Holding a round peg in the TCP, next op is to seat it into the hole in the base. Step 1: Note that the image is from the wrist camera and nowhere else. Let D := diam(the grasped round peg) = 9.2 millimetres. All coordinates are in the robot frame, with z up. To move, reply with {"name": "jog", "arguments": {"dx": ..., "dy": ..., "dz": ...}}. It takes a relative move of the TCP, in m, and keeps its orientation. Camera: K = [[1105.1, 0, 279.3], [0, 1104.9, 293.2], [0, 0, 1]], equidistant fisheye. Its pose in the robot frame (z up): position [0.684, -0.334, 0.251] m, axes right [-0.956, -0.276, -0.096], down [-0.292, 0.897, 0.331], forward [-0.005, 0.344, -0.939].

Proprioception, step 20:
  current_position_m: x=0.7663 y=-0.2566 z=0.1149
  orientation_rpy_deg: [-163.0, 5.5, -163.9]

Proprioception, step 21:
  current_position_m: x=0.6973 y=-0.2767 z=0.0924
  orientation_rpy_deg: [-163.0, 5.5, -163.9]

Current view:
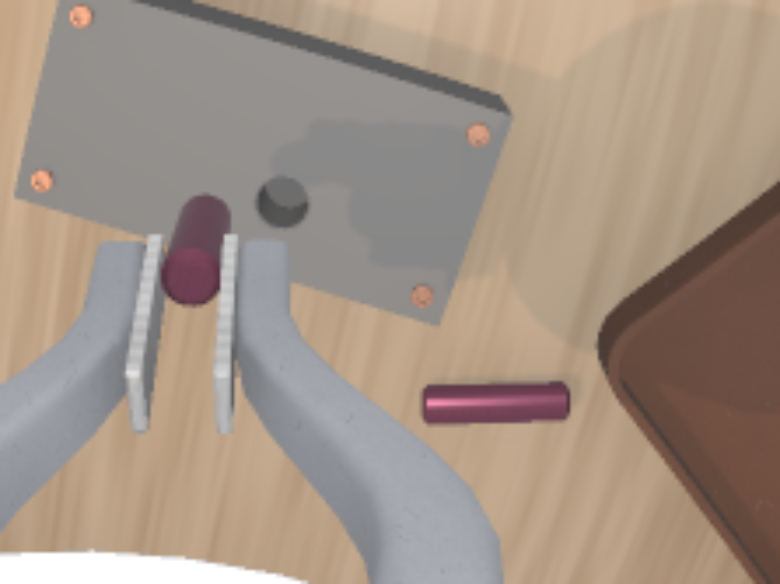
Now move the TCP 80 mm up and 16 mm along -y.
{"name": "jog", "arguments": {"dx": 0.0000, "dy": -0.0160, "dz": 0.0800}}
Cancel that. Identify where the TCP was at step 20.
x=0.7663 y=-0.2566 z=0.1149
